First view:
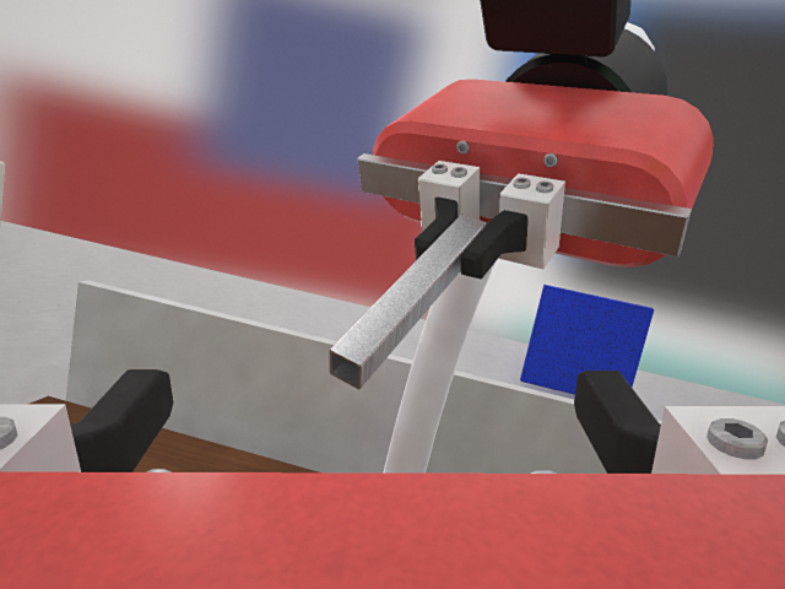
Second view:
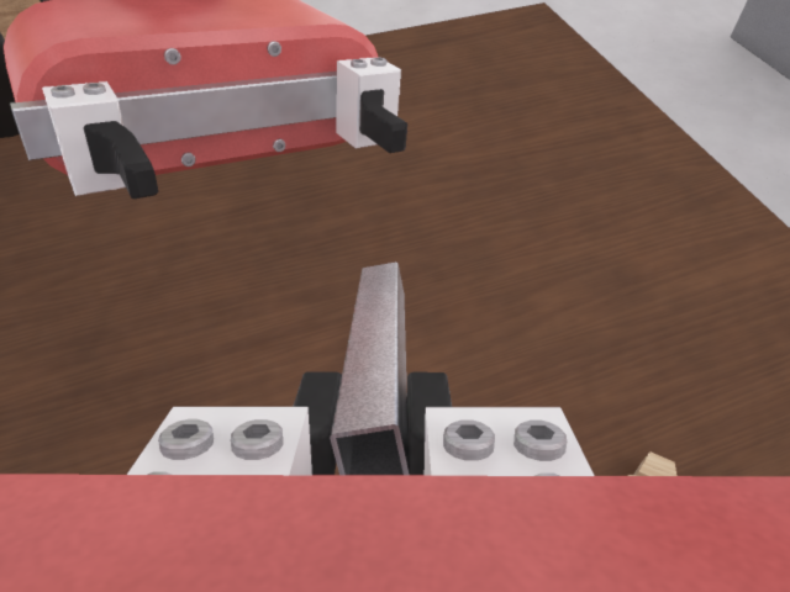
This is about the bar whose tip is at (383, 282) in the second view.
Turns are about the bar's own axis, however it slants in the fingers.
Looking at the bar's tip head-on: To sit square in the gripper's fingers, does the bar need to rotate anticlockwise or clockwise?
anticlockwise
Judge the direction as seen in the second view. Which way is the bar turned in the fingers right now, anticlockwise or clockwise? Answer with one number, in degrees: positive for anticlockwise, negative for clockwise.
11
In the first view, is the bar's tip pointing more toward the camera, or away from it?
toward
